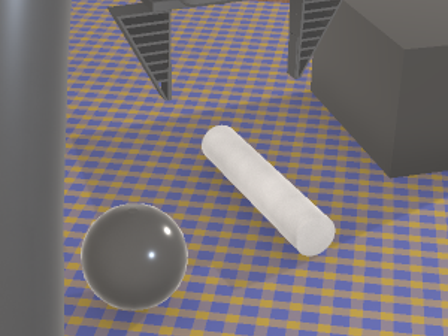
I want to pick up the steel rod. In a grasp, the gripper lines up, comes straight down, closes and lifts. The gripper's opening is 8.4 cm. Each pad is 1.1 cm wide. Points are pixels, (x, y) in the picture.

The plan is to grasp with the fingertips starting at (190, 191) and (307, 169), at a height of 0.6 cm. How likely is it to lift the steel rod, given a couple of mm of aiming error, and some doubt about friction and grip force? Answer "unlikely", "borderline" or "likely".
likely
